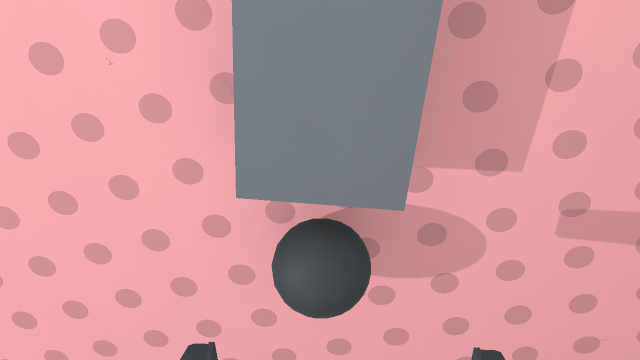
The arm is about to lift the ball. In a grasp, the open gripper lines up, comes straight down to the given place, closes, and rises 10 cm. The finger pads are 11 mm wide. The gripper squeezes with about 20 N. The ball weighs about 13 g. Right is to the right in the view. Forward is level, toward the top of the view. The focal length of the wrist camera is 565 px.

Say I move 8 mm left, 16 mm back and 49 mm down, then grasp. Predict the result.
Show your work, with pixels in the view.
Open fingertips: (227, 271) and (416, 274)
Their height above the table: 20 mm
Way in: clear.
The fingers overlap it by 15 mm from their tips.
Width at the pads: 33 mm
Once gripped, the pads press on it about 10° from head-on.
Weight: about 13 g
Center of mass: (321, 267), 0 mm horizontally from the middle of where it's gripped
The pads can hold that.
Answer: It's held firmly, and lifts cleanly.
